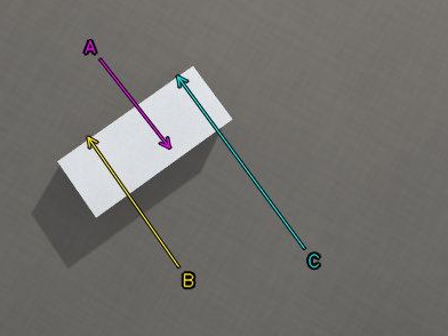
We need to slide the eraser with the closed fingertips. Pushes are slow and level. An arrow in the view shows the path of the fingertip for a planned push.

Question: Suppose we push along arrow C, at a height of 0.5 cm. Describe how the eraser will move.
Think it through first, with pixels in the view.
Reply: The push goes from (304, 248) to (177, 76).
In the view, it goes mostly up.
The center of mass is at (144, 141).
The push's line passes right of the center of mass.
Pushing up, right of the center of mass, turns it counterclockwise.
Answer: It slides, and turns counterclockwise by about 40° (seen from above).
